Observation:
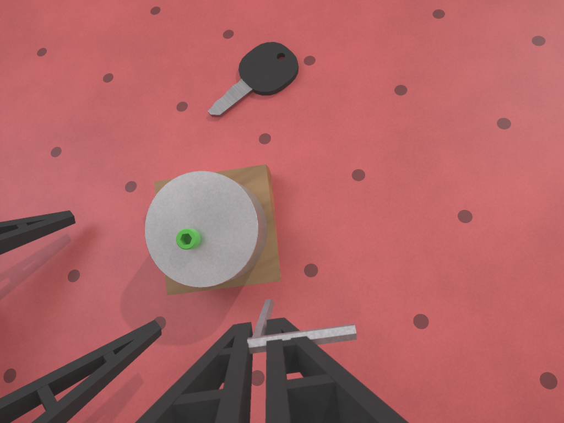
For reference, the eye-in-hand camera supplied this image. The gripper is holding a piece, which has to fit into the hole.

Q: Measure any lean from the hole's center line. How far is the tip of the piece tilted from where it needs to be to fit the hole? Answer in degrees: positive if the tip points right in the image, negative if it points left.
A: -6°

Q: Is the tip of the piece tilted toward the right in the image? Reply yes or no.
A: no

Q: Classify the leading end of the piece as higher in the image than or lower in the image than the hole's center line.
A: Lower

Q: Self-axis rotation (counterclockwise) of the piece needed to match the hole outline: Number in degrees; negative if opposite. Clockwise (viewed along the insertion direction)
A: 0

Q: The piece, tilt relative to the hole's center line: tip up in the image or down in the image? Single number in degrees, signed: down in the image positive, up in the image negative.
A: -1
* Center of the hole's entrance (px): [186, 239]
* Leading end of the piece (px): [269, 303]
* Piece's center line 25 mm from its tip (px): [265, 316]
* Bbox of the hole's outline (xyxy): [180, 233, 191, 244]
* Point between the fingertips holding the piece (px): [260, 329]
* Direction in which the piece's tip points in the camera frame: [0.02, 0.04, 1.00]
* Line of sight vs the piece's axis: 9°
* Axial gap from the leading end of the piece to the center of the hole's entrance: 2.3 mm
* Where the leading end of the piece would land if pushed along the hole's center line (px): [270, 302]
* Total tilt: 6°
